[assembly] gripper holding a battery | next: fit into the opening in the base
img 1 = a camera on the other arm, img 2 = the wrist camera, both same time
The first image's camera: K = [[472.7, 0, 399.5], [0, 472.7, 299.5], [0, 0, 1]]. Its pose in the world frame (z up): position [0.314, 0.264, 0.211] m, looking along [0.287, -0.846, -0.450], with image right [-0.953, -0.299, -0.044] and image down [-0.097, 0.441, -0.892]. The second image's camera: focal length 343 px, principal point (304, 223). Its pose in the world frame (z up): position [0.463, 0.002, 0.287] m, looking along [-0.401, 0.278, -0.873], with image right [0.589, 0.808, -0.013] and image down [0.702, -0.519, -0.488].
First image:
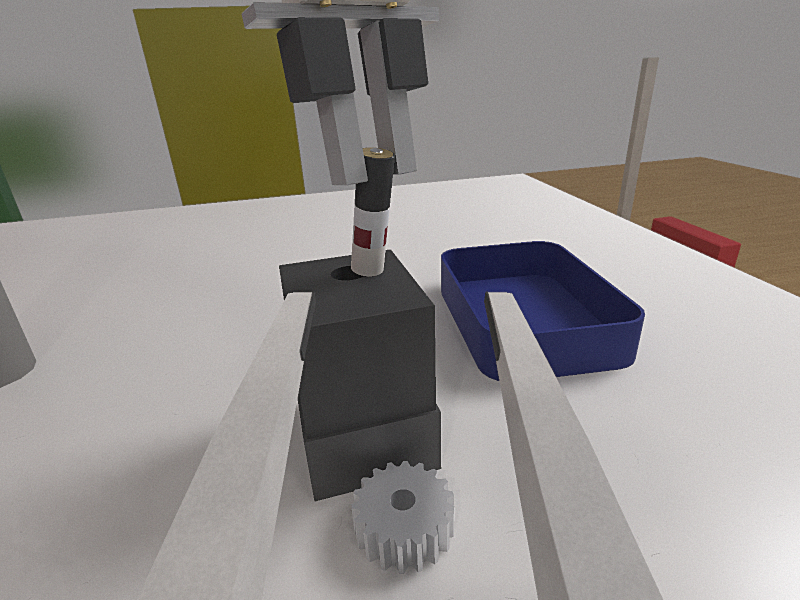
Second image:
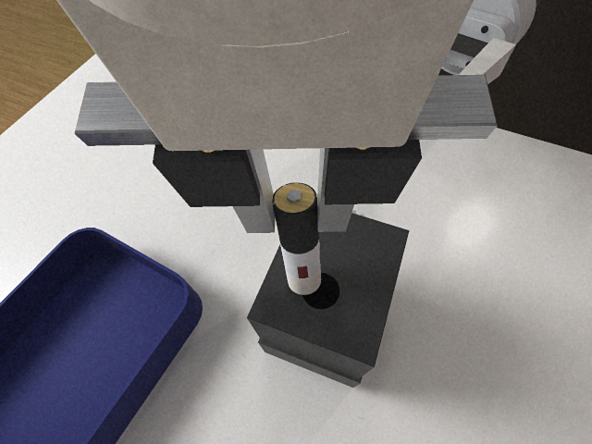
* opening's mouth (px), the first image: (349, 272)
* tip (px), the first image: (367, 268)
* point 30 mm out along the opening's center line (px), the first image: (343, 221)
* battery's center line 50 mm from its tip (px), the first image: (374, 182)
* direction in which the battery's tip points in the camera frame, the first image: [-0.11, 0.83, 0.55]
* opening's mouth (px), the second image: (320, 290)
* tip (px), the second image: (304, 280)
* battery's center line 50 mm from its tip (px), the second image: (297, 221)
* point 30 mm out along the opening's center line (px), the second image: (322, 270)
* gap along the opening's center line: 0.17 cm
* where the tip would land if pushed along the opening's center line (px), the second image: (304, 281)
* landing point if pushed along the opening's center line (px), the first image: (367, 271)
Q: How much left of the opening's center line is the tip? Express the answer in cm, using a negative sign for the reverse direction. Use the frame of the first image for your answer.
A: -1.03
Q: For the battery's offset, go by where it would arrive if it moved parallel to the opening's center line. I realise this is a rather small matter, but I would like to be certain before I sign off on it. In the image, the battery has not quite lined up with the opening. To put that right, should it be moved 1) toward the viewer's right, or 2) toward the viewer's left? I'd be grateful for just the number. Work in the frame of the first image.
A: 2
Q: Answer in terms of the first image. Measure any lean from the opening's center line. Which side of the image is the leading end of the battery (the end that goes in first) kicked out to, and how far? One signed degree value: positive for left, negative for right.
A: 8°
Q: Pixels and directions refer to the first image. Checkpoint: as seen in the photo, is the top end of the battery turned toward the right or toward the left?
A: right
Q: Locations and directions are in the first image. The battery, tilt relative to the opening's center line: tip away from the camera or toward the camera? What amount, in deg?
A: away, 8 degrees
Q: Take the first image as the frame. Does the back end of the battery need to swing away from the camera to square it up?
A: Yes
